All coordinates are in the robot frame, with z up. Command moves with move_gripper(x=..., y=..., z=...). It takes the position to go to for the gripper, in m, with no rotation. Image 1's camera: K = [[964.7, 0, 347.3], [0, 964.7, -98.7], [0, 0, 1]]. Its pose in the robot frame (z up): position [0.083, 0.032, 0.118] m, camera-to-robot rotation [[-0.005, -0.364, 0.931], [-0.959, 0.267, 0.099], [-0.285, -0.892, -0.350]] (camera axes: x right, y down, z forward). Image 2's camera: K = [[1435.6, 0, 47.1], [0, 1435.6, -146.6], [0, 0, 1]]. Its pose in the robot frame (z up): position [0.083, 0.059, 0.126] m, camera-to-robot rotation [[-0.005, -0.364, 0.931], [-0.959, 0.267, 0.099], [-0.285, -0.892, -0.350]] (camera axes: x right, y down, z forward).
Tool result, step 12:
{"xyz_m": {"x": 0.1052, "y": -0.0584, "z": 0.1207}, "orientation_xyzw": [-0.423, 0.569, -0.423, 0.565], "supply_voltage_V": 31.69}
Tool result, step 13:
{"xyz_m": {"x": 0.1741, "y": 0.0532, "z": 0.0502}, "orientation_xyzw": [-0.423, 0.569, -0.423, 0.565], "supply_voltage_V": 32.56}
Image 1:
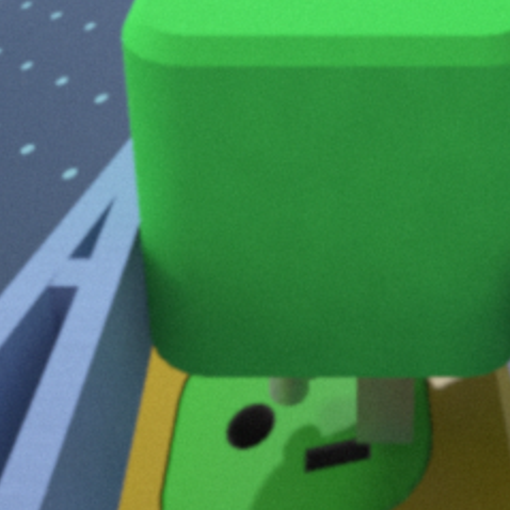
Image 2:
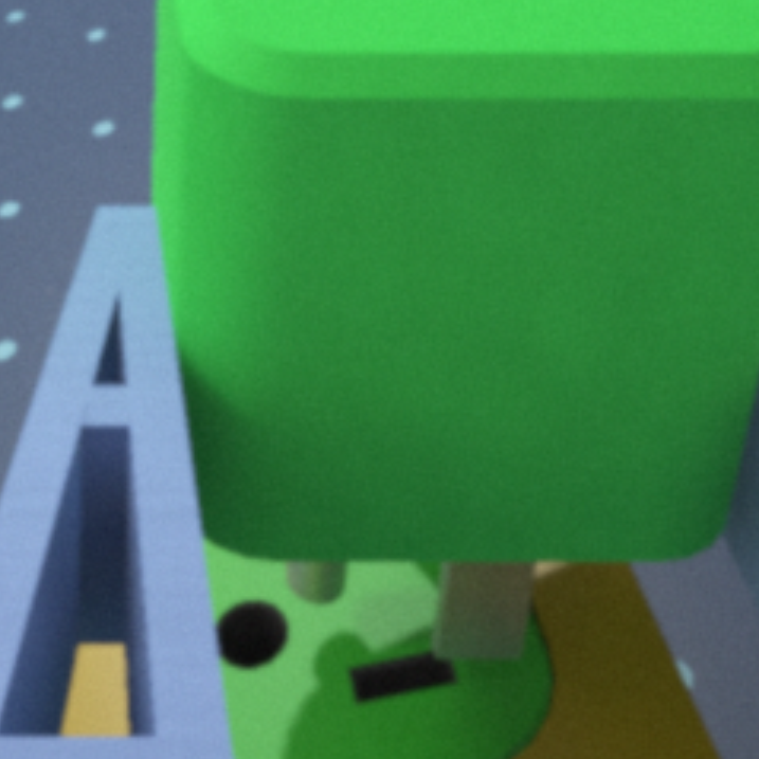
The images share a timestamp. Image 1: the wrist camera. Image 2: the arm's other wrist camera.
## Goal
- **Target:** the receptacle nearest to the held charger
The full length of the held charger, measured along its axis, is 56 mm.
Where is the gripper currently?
{"x": 0.1741, "y": 0.0532, "z": 0.0502}
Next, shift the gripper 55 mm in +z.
move_gripper(x=0.1741, y=0.0532, z=0.1052)
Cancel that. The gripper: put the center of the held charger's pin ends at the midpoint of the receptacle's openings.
move_gripper(x=0.1744, y=0.0592, z=0.0478)
